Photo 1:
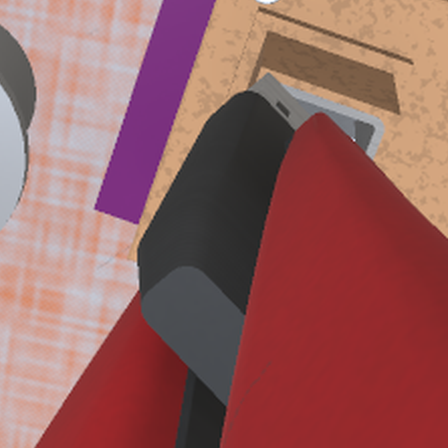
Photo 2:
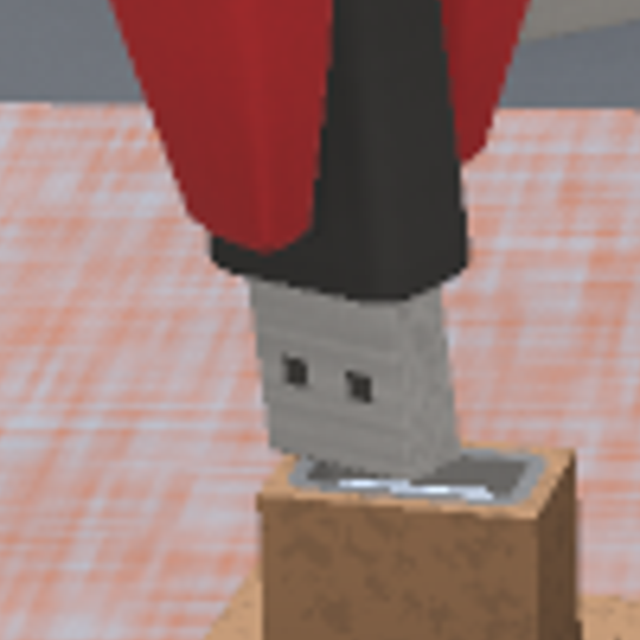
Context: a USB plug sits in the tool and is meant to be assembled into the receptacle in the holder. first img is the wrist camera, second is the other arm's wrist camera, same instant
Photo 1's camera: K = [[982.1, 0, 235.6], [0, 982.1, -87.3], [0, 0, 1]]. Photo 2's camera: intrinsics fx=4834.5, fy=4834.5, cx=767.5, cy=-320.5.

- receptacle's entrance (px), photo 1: (317, 127)
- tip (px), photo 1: (290, 120)
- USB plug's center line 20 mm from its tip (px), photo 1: (266, 195)
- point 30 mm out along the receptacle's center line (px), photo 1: (314, 273)
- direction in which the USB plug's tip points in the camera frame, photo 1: [0.17, -0.15, 0.97]
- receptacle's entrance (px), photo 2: (418, 471)
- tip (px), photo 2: (365, 455)
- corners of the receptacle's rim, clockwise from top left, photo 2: (329, 444), (531, 461), (509, 499), (303, 481)
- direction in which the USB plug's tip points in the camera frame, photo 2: [0.10, 0.97, 0.24]
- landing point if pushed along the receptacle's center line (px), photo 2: (365, 466)
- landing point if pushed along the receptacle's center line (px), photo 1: (291, 117)

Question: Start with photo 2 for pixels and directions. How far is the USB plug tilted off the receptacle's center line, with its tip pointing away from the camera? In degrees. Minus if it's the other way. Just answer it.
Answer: -3

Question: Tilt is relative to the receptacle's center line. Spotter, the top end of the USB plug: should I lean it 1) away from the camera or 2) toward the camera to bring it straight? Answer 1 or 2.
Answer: 2

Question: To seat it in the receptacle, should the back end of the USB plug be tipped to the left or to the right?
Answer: right

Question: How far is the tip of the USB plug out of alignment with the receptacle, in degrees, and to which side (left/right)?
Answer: 5 degrees, right

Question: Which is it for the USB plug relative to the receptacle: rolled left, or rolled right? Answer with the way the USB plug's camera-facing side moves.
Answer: left

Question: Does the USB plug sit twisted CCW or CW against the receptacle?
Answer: It sits twisted 27° CW.

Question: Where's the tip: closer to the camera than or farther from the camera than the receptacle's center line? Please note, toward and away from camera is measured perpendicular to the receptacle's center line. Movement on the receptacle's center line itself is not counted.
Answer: farther
